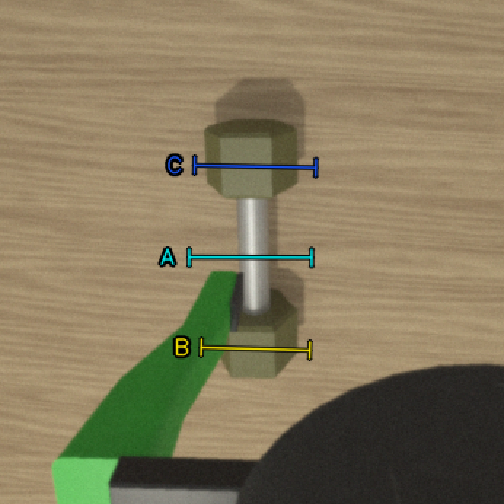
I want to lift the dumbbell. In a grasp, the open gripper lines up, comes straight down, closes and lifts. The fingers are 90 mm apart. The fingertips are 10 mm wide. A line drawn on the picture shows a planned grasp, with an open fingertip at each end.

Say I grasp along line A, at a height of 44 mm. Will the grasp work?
No.
